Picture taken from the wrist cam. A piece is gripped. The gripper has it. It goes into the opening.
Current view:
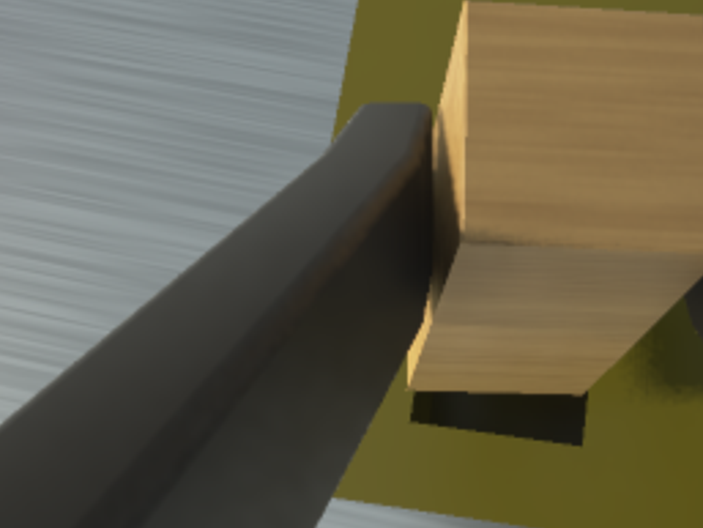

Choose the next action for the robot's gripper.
Swing the piece's back end 12.0° left and 6.9° toward the bottom of the picture, pivoting on its tip. Turn it 7.5° clockwise, as seen from its back end. Move the piece 3.8 mm toward the bottom of the picture. Then push it straight in.
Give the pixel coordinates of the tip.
(495, 304)
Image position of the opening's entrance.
(507, 344)
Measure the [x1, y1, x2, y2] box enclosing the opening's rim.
[409, 247, 601, 446]
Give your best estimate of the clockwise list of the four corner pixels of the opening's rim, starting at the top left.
(436, 247), (601, 268), (582, 446), (409, 422)
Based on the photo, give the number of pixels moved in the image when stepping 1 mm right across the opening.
7.0
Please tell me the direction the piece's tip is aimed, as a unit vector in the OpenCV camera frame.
[-0.14, 0.48, 0.87]
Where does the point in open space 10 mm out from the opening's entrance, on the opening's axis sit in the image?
(501, 337)
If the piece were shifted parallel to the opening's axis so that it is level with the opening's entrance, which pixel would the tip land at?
(503, 316)
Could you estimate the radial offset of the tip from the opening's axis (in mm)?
3.9 mm
